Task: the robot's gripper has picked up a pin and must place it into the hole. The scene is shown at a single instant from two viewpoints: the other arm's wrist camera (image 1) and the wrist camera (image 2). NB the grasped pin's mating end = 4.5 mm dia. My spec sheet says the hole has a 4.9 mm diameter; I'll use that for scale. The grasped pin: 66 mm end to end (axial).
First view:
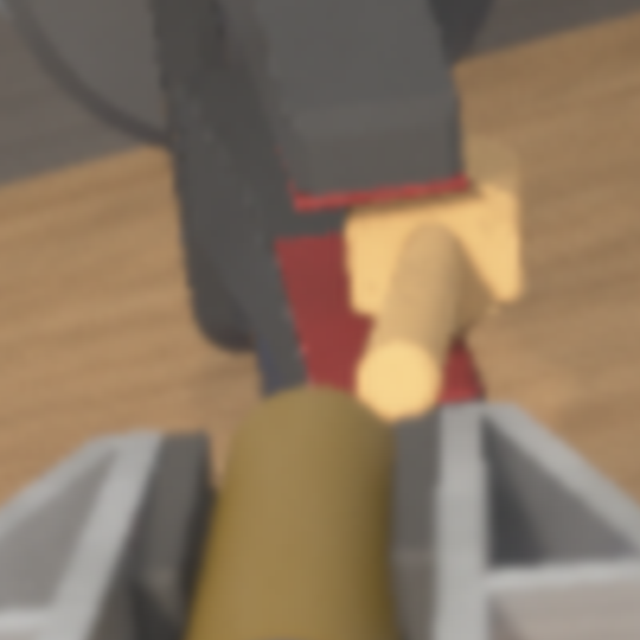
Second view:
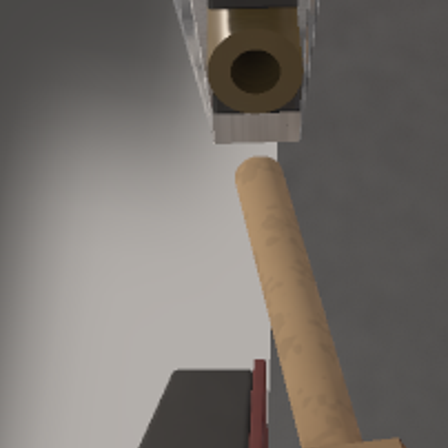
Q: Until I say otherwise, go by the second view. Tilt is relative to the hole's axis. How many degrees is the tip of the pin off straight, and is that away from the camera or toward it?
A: 2°, toward the camera
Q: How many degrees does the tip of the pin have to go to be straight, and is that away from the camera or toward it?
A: 2°, away from the camera
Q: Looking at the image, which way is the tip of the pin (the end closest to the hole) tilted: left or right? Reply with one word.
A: left
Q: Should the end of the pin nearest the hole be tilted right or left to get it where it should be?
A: right
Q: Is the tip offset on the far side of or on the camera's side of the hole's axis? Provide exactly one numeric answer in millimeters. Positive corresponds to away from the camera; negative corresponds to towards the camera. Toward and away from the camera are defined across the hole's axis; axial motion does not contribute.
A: 4
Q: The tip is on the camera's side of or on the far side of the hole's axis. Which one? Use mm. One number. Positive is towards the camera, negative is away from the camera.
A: -4
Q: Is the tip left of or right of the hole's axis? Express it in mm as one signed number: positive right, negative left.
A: 0
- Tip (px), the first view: (397, 384)
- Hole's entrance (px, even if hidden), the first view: (315, 473)
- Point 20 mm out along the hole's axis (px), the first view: (329, 350)
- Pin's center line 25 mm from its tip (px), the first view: (420, 301)
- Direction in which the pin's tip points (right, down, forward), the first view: [-0.05, 0.20, -0.98]
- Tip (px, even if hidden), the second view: (257, 173)
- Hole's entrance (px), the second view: (255, 71)
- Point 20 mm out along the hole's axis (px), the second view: (261, 179)
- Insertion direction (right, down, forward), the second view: [-0.07, -0.54, 0.84]
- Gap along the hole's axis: 12 mm
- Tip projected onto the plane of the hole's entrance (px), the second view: (254, 108)
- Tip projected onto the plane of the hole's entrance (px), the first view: (394, 462)
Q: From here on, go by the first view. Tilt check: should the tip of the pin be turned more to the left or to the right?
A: right
